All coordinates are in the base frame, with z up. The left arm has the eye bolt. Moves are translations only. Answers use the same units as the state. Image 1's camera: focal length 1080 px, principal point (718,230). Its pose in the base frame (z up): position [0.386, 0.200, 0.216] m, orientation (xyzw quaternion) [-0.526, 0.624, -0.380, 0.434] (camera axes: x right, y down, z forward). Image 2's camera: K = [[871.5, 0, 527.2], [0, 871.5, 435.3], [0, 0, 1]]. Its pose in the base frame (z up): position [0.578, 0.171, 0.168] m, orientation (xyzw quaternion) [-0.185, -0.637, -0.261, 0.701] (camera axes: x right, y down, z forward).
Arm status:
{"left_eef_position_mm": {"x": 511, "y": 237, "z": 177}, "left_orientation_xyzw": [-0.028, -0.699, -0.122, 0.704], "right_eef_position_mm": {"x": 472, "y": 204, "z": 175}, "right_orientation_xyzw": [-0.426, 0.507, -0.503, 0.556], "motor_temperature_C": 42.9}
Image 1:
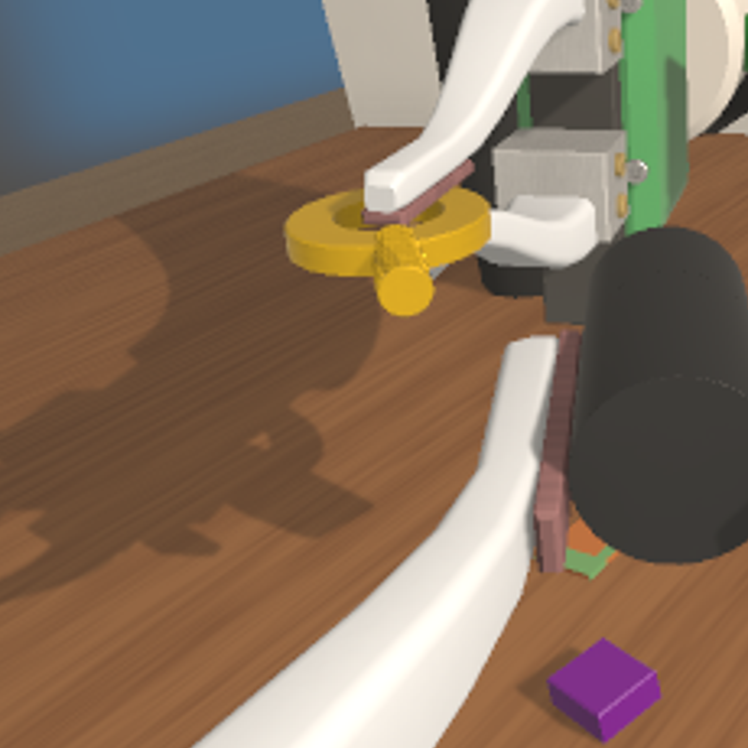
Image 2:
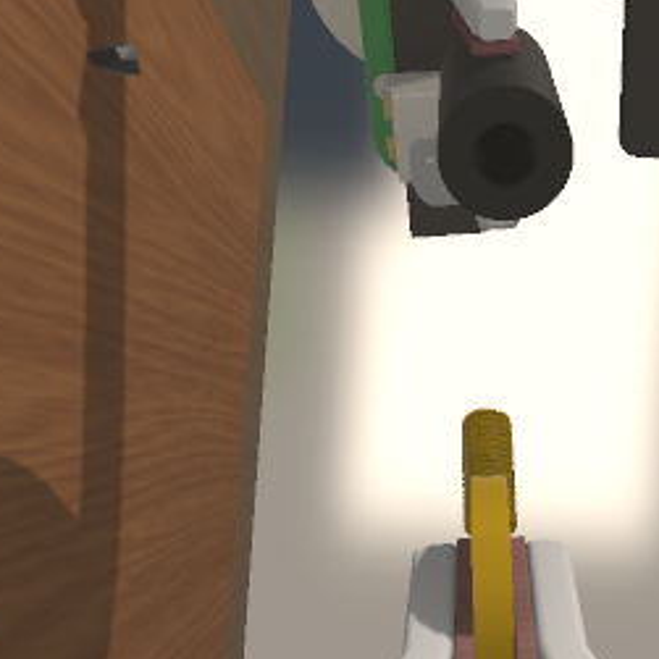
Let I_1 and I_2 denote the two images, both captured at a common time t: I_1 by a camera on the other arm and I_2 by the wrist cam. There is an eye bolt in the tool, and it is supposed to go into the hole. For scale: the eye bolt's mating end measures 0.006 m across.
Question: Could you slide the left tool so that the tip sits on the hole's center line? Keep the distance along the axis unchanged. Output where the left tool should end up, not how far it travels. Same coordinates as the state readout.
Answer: {"x": 511, "y": 209, "z": 177}
